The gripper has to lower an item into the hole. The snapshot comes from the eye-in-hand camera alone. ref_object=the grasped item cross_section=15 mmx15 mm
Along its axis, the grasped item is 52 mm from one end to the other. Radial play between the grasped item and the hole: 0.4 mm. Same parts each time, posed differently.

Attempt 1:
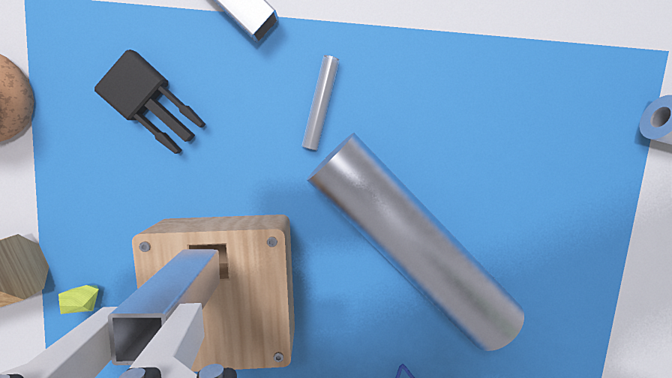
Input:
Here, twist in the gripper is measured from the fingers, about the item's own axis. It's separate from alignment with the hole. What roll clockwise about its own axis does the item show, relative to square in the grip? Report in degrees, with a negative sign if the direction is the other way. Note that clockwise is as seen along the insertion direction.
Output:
2
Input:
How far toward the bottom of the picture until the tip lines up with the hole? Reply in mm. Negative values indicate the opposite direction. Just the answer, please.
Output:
1.8

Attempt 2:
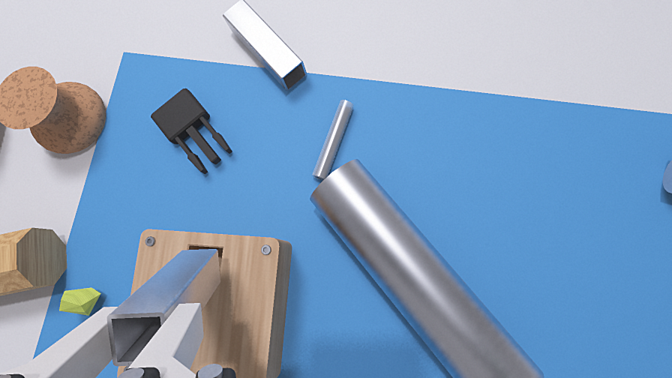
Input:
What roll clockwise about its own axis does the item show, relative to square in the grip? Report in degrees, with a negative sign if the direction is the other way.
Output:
0
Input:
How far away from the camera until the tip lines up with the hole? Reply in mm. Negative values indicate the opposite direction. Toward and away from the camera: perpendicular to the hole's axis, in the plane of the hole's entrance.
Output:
5.0

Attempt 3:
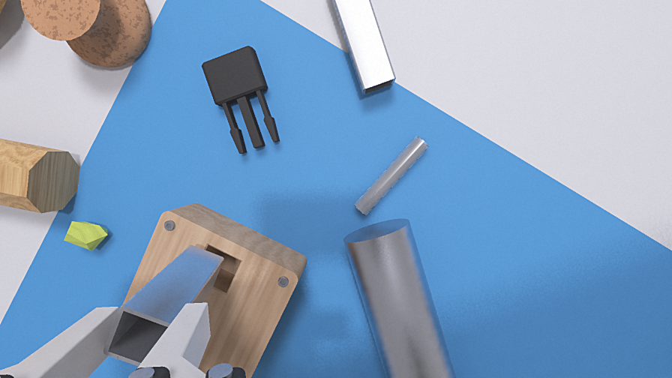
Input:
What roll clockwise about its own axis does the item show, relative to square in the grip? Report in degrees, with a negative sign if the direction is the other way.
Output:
25
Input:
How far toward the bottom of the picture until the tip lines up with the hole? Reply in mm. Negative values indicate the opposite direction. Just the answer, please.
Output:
3.3

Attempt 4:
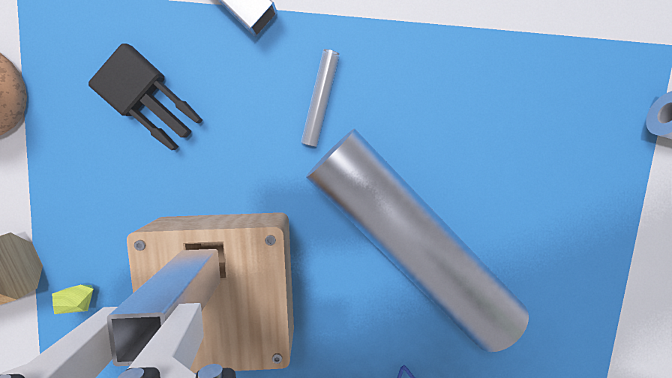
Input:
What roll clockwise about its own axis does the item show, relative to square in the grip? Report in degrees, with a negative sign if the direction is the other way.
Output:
0
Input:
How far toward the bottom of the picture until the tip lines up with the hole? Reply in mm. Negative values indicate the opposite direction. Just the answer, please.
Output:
0.0

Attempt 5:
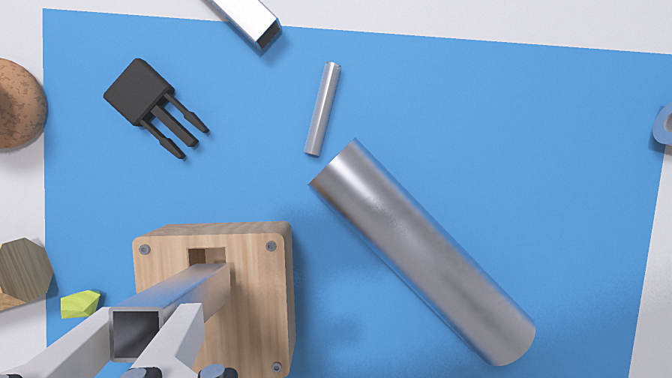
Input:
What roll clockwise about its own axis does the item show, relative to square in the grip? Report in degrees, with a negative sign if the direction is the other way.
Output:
0
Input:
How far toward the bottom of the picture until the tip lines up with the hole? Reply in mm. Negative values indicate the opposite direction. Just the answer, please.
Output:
-3.6

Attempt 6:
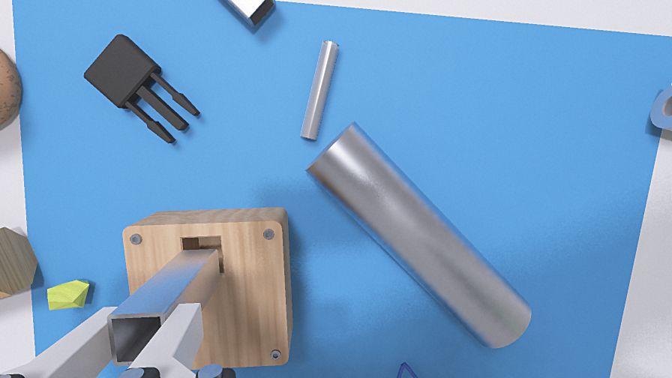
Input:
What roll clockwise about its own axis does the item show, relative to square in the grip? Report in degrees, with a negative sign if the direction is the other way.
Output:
0
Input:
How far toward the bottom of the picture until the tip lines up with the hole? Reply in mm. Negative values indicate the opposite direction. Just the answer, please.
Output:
-3.2
